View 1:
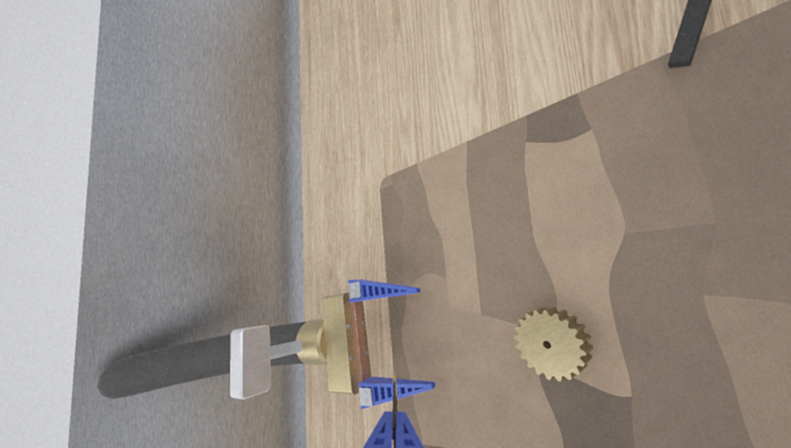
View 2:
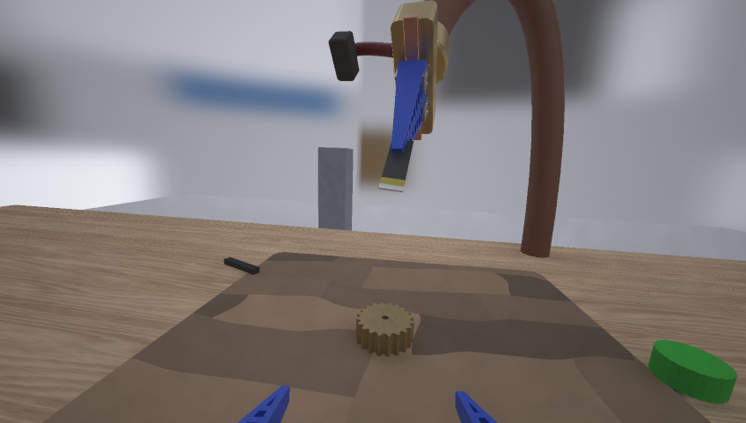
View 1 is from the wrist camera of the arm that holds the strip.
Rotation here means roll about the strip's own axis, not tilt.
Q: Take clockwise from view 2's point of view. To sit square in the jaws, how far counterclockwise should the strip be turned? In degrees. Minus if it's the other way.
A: 7
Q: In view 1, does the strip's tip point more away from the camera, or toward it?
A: Away
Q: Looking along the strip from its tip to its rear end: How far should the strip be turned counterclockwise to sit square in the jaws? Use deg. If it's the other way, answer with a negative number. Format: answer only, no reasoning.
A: 7
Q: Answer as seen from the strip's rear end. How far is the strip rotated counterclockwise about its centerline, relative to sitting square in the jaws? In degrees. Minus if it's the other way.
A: 7
